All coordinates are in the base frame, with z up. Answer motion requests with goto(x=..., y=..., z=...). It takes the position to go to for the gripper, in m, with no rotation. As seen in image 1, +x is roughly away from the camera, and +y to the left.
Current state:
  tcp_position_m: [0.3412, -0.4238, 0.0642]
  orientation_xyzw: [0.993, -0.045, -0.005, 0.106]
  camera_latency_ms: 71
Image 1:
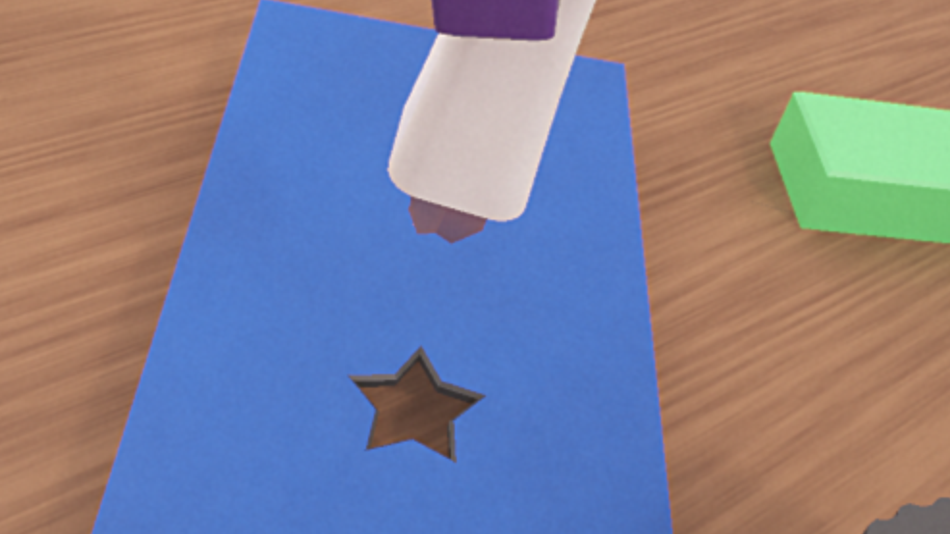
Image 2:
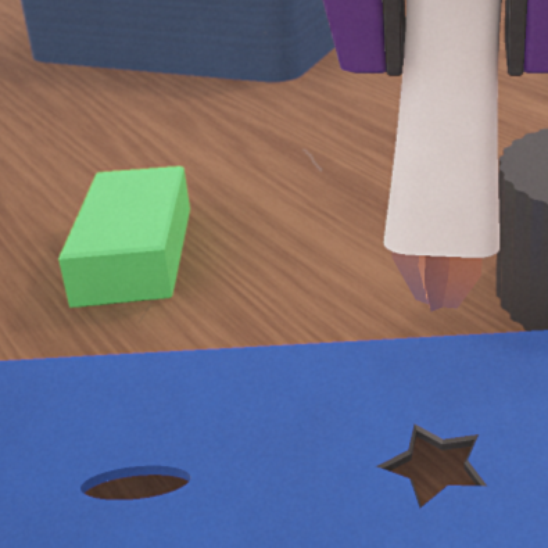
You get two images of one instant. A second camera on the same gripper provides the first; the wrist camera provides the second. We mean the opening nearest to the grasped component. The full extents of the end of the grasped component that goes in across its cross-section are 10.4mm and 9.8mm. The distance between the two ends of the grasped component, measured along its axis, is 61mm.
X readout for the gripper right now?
0.3412 m

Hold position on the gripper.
goto(x=0.3412, y=-0.4238, z=0.0642)

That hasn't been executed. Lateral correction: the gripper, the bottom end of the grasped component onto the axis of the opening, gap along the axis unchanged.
goto(x=0.3417, y=-0.4262, z=0.0642)
